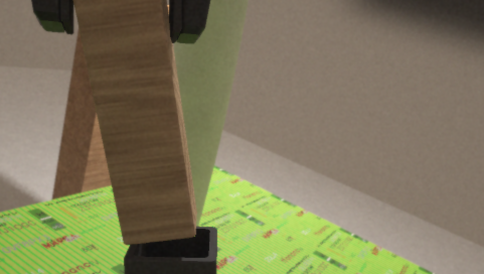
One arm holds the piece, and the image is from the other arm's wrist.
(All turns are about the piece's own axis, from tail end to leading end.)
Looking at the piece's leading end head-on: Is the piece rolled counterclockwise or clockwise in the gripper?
counterclockwise
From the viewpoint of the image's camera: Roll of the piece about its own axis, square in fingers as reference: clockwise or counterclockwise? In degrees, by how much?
clockwise, 11 deg
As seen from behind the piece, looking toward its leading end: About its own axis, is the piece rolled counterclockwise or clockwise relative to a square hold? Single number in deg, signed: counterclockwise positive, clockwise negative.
-11
